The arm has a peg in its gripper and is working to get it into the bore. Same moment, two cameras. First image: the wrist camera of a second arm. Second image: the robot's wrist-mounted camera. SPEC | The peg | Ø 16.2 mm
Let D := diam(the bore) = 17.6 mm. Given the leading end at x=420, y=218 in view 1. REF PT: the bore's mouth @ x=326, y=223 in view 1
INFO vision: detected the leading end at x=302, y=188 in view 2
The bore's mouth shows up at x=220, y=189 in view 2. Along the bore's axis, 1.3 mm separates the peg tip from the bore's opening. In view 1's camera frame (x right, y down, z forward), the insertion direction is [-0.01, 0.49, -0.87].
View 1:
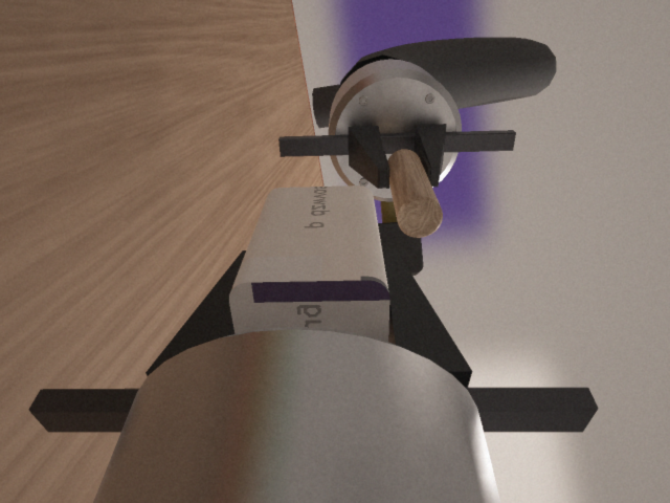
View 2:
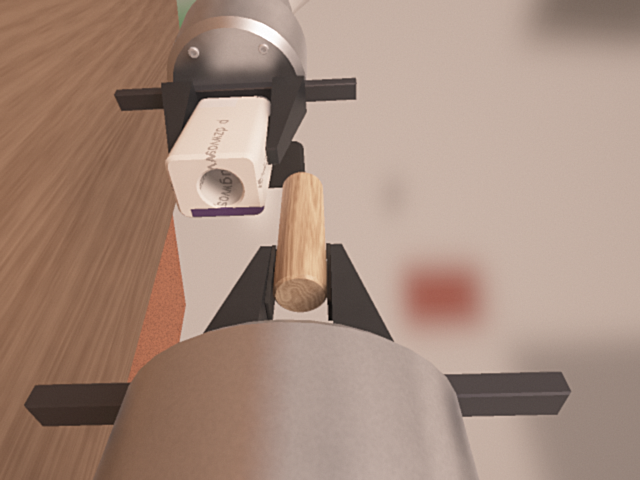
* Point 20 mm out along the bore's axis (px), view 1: x=328, y=201
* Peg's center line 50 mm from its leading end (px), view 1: x=405, y=172
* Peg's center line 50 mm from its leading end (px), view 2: x=300, y=274
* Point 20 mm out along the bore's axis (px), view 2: x=211, y=218
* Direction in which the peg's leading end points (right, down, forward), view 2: [-0.02, -0.63, 0.78]
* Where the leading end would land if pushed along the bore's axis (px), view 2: x=302, y=187
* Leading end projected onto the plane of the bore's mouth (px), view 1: x=420, y=220

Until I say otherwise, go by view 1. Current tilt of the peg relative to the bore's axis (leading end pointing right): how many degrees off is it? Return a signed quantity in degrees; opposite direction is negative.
-1

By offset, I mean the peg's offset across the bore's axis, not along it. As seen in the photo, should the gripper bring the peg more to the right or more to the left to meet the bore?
It should bring it more to the left.
